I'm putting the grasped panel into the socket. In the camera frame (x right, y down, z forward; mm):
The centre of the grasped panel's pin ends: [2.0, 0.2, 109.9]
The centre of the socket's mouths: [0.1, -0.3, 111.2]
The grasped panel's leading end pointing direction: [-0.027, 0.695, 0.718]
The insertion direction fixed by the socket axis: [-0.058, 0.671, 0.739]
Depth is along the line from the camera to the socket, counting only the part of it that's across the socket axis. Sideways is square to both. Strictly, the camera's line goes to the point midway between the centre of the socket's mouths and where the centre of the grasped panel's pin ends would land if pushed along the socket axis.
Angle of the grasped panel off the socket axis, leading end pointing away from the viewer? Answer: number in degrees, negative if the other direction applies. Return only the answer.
-1.7
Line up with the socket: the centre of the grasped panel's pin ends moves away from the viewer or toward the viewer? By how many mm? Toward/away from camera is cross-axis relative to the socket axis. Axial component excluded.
1.0 mm away
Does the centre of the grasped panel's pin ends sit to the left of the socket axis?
No
